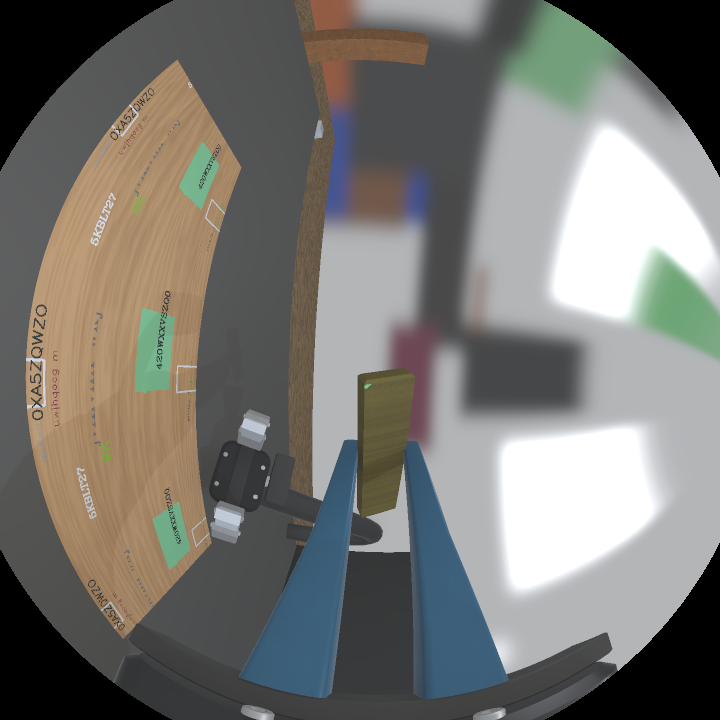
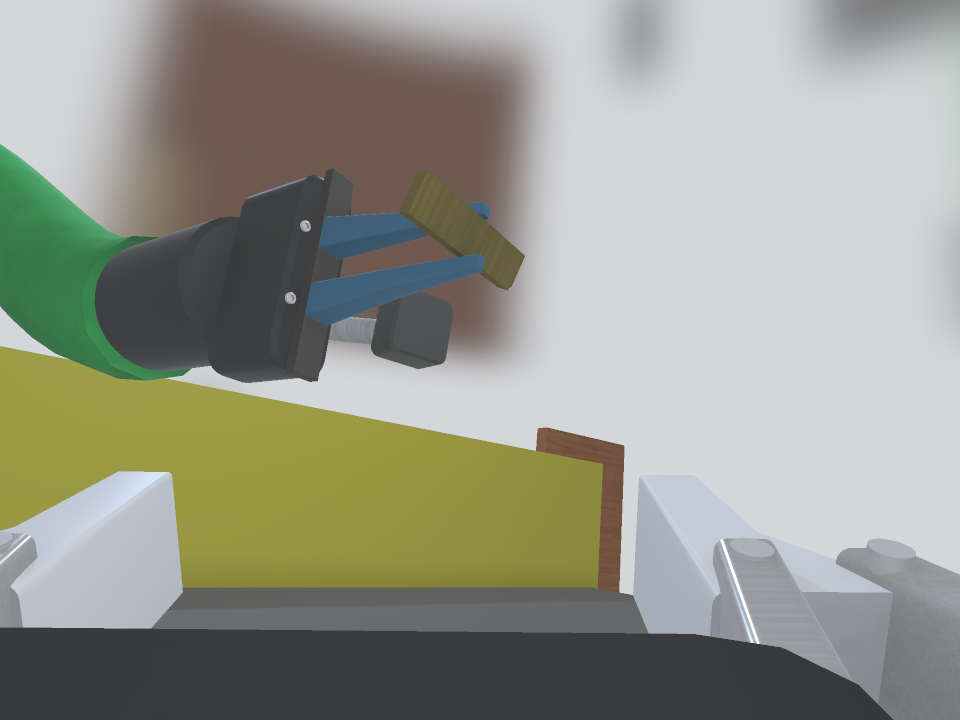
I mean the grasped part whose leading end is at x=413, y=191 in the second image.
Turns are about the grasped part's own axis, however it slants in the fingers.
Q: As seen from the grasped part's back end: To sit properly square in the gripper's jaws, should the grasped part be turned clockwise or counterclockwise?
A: Clockwise
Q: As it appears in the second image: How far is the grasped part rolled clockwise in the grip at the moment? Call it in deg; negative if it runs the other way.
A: 22
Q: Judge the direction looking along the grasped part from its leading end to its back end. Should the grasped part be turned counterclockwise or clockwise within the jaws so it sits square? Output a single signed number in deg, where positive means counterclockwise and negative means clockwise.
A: 22
